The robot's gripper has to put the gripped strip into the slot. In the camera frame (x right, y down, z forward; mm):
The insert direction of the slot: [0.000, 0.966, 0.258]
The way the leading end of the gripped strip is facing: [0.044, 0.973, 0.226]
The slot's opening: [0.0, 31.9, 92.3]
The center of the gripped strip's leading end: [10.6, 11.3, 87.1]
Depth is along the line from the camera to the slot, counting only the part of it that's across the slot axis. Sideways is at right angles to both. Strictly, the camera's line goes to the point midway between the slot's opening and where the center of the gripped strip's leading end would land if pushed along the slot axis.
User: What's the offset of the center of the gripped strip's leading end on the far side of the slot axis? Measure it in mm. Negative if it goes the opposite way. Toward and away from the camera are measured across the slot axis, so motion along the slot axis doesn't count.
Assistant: 1.0

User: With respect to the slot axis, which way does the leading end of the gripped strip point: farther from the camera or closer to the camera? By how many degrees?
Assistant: 2° closer

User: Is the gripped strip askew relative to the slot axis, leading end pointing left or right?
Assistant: right

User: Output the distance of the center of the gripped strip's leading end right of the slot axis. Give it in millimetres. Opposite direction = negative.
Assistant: 10.5
